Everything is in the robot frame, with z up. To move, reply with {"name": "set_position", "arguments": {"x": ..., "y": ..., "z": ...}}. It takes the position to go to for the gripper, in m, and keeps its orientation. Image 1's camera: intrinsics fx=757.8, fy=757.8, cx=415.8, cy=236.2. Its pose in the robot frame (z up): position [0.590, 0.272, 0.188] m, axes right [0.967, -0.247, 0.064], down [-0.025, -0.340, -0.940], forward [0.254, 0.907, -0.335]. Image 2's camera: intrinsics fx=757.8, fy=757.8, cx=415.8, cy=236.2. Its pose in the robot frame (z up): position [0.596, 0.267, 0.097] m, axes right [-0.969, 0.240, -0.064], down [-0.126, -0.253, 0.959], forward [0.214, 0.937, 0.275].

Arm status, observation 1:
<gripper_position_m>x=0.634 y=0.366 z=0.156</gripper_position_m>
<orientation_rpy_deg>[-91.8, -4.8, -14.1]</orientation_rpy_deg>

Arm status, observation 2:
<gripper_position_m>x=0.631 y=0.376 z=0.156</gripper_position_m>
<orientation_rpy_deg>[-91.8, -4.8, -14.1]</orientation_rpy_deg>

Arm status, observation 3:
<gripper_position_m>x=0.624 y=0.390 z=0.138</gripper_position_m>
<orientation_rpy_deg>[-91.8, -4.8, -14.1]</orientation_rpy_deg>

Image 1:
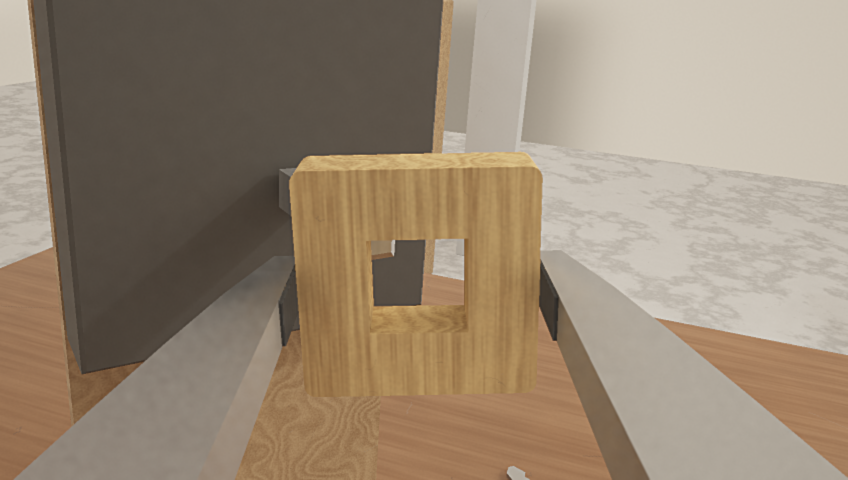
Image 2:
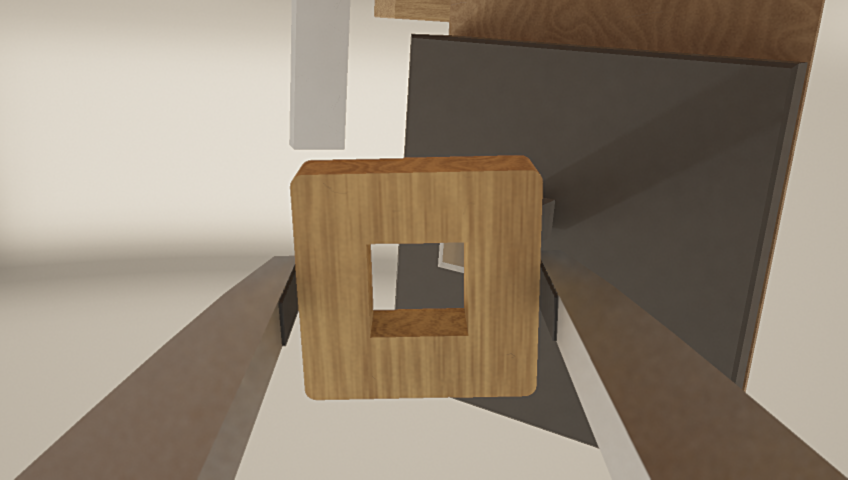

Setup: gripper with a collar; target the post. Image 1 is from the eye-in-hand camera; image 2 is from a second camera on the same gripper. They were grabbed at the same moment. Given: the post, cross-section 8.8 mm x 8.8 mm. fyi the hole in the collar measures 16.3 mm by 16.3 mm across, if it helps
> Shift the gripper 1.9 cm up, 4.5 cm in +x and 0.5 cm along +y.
{"name": "set_position", "arguments": {"x": 0.669, "y": 0.395, "z": 0.157}}
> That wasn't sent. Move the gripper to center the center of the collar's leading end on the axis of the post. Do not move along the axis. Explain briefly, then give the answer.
Now at x=0.624 y=0.390 z=0.138
Move by x=-0.001 y=0.000 z=0.000
x: 0.624 - 0.001 = 0.623
y: 0.390 + 0.000 = 0.390
z: 0.138 + 0.000 = 0.138
Answer: {"name": "set_position", "arguments": {"x": 0.623, "y": 0.390, "z": 0.138}}
